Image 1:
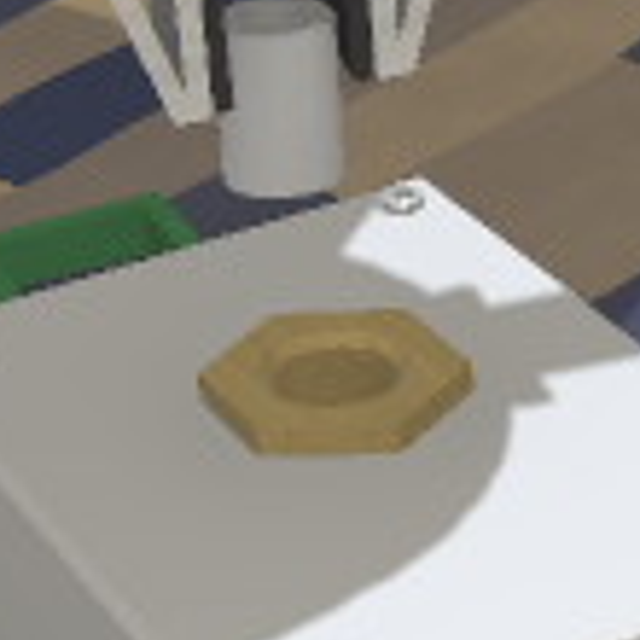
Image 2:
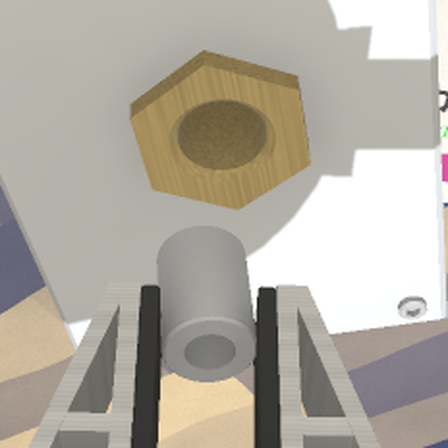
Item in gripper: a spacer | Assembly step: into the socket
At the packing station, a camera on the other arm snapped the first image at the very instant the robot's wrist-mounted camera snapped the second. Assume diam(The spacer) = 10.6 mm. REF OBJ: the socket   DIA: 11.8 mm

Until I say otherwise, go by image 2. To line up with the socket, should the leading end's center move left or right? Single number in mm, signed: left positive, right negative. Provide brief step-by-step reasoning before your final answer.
Leading end at (201, 259), socket at (222, 142)
Gap along the axis ≈ 20.6 mm
Pushed straight in, it lands at (198, 144)
Its miss has a component of 24.4 px left
Scale that way ≈ 7.66 px/mm
Offset = 24.4 / 7.66 = 3.2 mm
Answer: -3.2

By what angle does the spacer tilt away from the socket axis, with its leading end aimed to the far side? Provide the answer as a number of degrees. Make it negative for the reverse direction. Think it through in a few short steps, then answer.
If it were straight, the spacer would be seen about 47° from end-on
It's seen about 43° from end-on
Its tail end leans 47 - 43 = 4° to the near side, so its leading end points to the far side
Answer: 4

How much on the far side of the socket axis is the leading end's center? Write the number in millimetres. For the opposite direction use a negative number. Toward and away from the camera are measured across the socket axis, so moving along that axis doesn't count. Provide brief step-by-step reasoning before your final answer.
Image 2: leading end at (201, 259), socket at (222, 142)
Image 1: leading end at (283, 175), socket at (333, 367)
Let g be the gap along the axis, d the offset away from image 2's camera, and s the offset to the right in image 2
s ≈ -3.2 mm
In image 2 it looks 13.6 mm out along the axis: 0.66 g + 0.75 d + 0.01 s = 13.6
In image 1 it looks 17.5 mm out along the axis: 0.87 g - 0.47 d + 0.13 s = 17.5
Solving: g = 20.6 mm, d = 0.0 mm
Answer: 0.0

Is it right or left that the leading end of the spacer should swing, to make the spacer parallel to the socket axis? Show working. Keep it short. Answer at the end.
Leading end at (201, 259)
10 mm back along its center line: (206, 319)
If it were straight, that would be at (203, 324)
The difference has a component of 4.0 px right
At about 8.82 px/mm, that's 4.0 / 8.82 = 0.5 mm
Its tail end leans asin(0.5 / 10) = 3° that way, so its leading end points left
Answer: Right
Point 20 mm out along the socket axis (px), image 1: (317, 173)
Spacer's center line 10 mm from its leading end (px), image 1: (276, 69)
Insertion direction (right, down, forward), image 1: [0.14, 0.87, 0.47]
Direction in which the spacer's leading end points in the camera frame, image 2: [-0.06, -0.73, 0.68]
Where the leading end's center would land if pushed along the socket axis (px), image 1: (300, 375)
